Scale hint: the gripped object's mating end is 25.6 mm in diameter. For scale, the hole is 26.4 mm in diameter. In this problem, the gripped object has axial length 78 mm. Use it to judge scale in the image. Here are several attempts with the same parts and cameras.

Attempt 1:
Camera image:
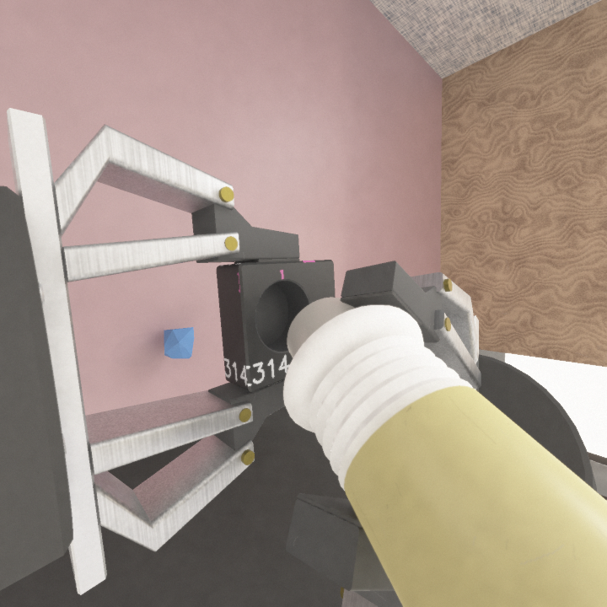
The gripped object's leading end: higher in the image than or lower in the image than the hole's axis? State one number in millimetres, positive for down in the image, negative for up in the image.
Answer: 3.1

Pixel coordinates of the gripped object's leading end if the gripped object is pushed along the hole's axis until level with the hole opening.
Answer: (285, 324)

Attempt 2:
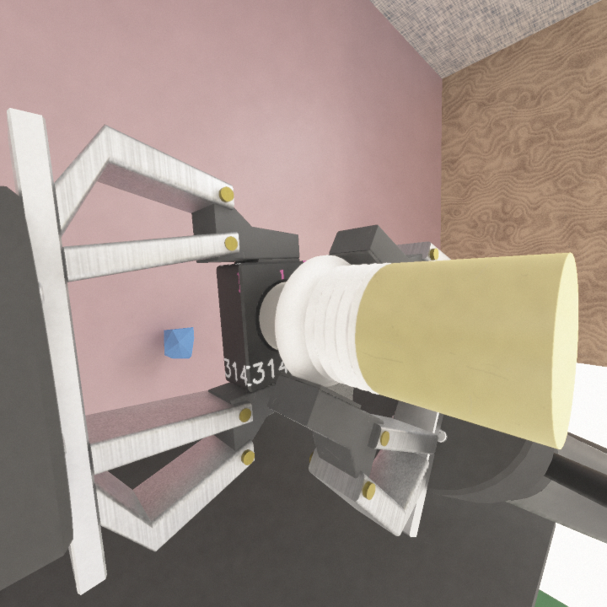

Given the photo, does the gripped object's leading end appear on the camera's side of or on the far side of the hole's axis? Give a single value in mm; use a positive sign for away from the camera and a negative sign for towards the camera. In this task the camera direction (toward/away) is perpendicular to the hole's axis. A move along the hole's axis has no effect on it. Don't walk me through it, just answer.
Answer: 0.0

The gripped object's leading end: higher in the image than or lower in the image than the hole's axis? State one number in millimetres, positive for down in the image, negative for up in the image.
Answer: 0.0

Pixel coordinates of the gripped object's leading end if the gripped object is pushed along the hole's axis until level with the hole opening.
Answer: (286, 316)

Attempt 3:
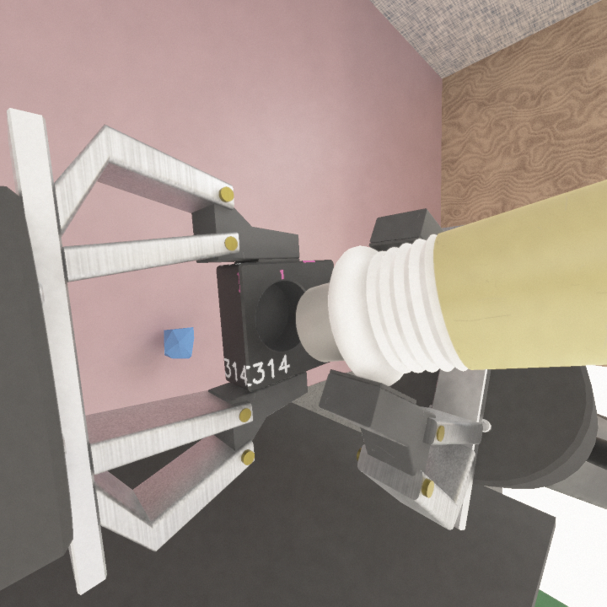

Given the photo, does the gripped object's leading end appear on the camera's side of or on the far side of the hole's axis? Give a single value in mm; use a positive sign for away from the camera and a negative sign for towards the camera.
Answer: 3.3

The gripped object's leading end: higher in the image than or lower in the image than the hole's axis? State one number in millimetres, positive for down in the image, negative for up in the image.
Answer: 1.4

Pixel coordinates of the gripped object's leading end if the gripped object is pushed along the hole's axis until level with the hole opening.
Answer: (292, 320)

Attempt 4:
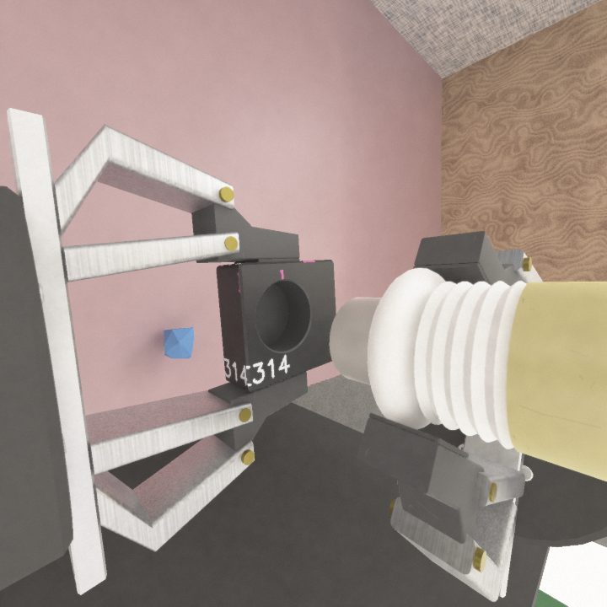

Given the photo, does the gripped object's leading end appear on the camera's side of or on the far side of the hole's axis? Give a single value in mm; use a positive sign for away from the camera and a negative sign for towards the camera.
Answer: 5.9

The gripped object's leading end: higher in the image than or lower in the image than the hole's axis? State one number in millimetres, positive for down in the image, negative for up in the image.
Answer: 4.0

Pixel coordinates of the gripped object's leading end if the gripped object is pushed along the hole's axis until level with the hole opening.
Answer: (296, 328)

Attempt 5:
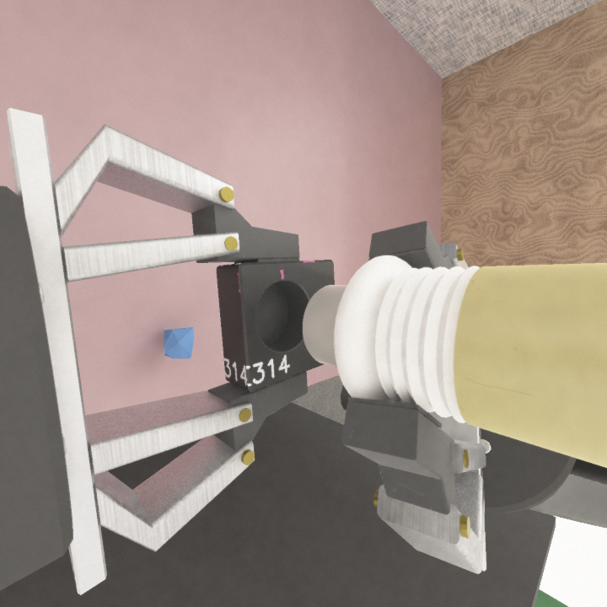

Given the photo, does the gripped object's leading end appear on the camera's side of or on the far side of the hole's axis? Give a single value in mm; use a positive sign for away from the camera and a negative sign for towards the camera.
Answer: 1.8

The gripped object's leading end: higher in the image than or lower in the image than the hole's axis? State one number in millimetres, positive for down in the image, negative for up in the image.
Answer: 0.9

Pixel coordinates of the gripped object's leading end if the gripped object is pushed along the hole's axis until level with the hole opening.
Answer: (289, 318)

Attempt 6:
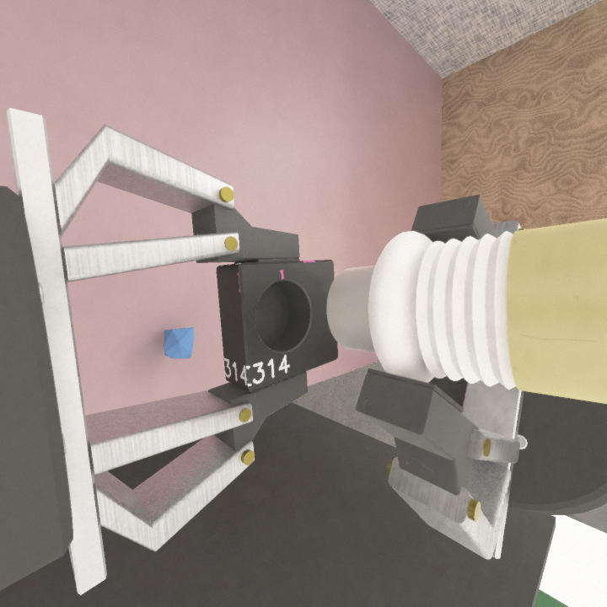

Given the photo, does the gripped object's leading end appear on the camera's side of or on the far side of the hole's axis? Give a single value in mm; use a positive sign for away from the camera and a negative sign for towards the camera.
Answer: 4.6

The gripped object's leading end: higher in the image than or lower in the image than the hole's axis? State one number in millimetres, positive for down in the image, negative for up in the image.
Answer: -4.6

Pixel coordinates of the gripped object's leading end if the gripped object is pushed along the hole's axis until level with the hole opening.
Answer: (296, 304)

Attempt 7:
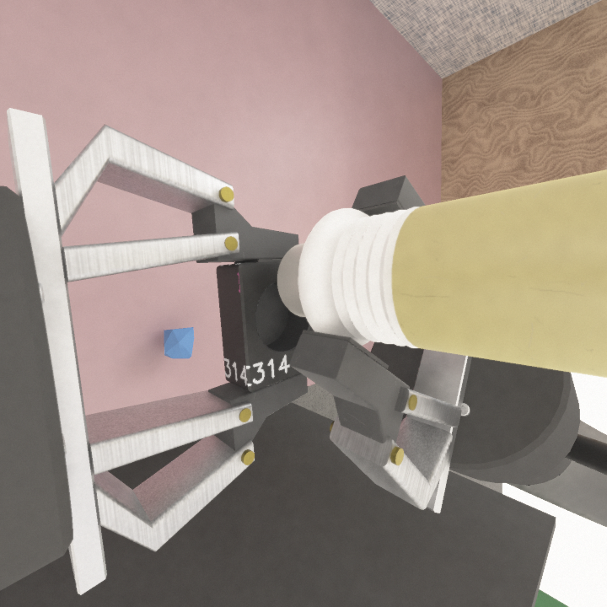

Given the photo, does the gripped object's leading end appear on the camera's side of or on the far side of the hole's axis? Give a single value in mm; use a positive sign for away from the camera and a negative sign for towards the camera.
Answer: 0.6

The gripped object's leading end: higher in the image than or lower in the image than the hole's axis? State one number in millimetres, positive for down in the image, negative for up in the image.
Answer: -13.2

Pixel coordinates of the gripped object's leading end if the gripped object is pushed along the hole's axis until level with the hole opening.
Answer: (289, 280)

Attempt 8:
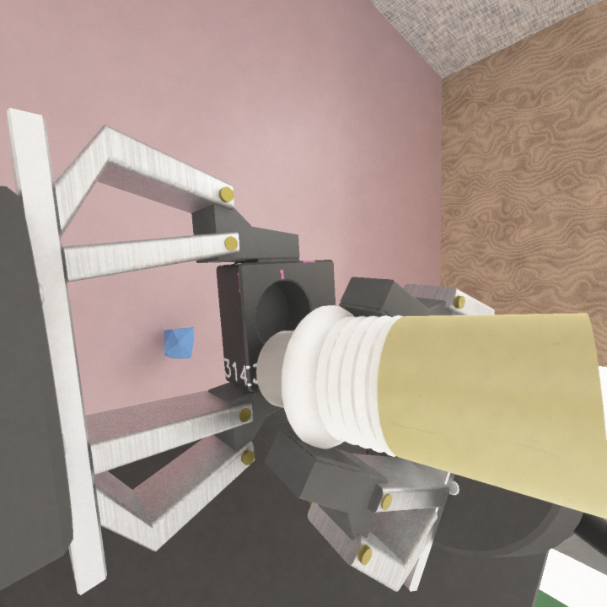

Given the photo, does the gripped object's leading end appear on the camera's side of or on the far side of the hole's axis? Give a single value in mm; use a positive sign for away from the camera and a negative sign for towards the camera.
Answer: -0.3

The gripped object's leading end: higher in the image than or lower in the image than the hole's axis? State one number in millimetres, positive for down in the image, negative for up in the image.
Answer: 18.1

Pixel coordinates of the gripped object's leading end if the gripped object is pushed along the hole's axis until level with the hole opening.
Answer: (274, 364)
